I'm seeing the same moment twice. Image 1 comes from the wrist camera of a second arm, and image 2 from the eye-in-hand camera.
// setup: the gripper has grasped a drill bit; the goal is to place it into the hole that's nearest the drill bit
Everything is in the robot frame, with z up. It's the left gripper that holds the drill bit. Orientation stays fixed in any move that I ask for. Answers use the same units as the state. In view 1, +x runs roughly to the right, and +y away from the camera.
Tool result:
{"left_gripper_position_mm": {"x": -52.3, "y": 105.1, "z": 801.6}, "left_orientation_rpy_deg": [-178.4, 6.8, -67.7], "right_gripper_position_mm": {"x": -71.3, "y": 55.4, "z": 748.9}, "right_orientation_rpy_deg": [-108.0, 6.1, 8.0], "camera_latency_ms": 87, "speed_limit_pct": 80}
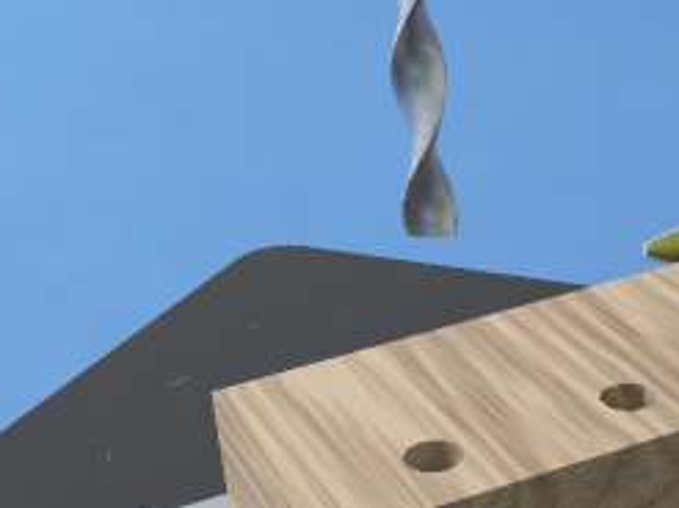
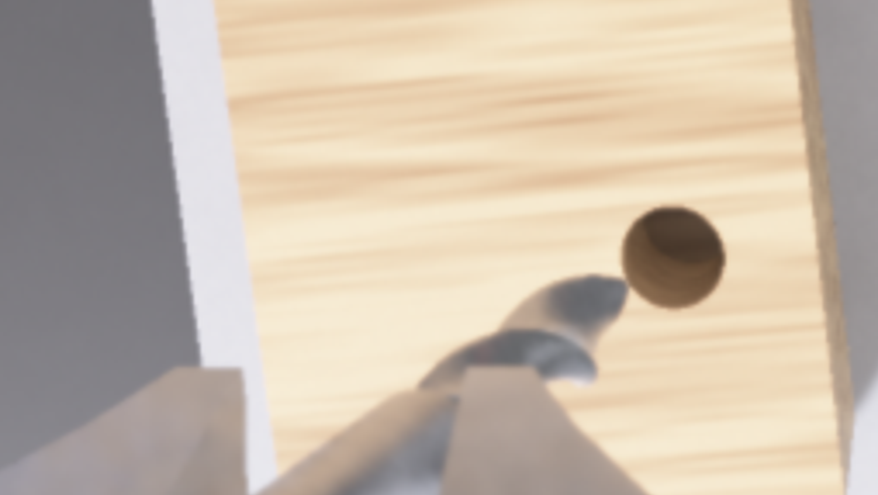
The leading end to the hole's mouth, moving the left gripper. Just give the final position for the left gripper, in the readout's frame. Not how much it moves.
{"x": -53.7, "y": 101.8, "z": 772.7}
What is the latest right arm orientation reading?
[-108.0, 6.1, 8.0]
